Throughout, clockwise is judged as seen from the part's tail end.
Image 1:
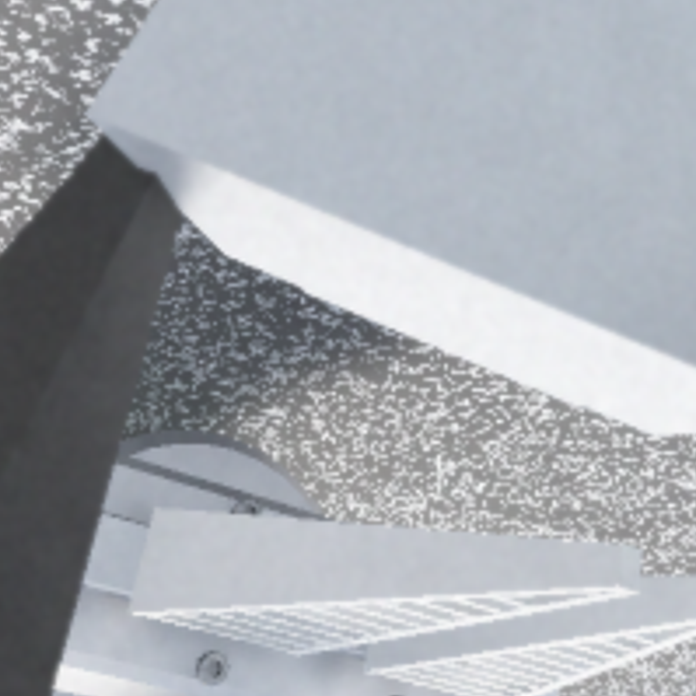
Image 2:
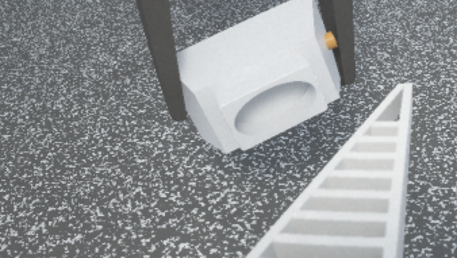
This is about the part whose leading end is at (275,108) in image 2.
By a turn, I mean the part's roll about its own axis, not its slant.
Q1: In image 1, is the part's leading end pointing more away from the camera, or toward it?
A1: away
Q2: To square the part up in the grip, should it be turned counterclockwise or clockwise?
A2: counterclockwise
